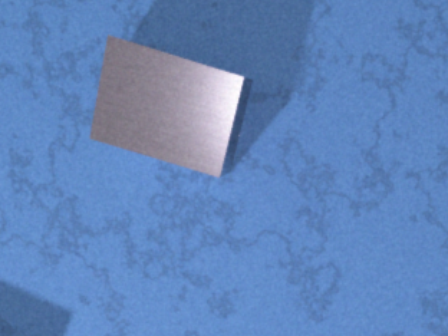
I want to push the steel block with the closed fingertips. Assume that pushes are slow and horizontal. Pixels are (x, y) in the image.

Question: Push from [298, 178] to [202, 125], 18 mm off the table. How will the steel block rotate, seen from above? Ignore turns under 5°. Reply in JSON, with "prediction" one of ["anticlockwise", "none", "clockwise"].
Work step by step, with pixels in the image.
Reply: In the image, it goes mostly left.
The center of mass is at [173, 108].
The push's line passes through the center of mass.
Pushing left, through the center of mass, slides it with almost no turn.
Answer: {"prediction": "none"}
